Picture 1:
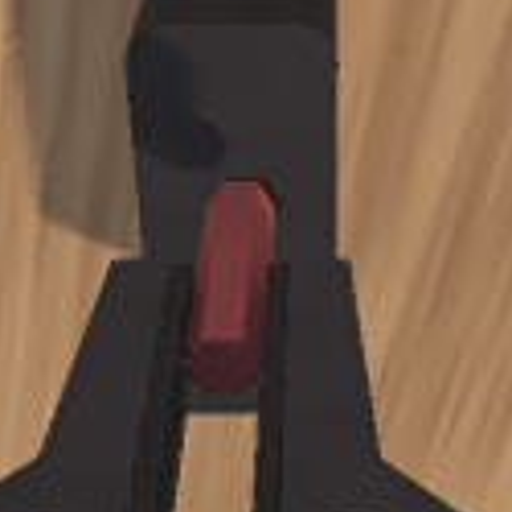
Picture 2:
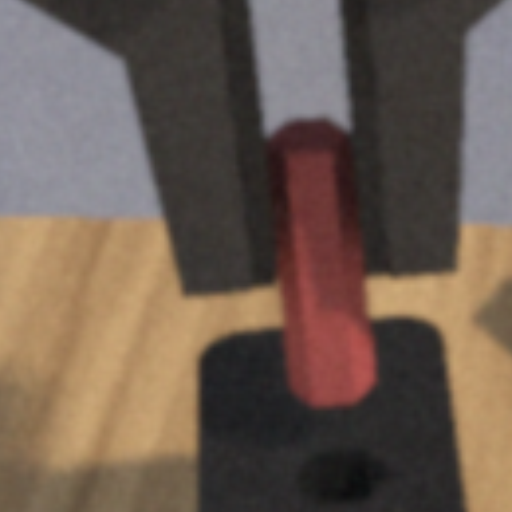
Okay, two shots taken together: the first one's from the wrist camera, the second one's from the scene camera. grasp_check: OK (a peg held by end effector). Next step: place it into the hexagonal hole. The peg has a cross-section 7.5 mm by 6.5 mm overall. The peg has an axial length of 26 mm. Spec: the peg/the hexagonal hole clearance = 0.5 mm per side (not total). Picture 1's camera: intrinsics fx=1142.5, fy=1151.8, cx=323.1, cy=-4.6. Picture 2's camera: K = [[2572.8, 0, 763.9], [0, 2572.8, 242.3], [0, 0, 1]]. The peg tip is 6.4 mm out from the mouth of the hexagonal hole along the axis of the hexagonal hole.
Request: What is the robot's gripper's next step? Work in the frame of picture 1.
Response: Tilt the peg's tail end 4 degrees farther from the camera, pivoting on its leading end. Move the peg 4.8 mm farther from the camera. Then push it straight in.
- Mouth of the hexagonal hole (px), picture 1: [245, 205]
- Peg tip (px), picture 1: [241, 205]
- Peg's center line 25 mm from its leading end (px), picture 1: [223, 362]
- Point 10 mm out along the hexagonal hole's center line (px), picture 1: [240, 262]
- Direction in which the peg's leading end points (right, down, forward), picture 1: [0.00, -0.39, 0.92]
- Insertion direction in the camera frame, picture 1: [0.00, -0.46, 0.89]
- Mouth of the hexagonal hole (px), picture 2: [341, 475]
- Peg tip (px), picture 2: [333, 387]
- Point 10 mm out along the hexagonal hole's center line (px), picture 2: [331, 387]
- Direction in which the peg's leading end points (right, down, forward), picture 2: [0.00, 0.86, 0.51]
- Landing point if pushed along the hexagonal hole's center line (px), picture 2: [339, 442]
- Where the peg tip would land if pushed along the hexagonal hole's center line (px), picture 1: [245, 171]
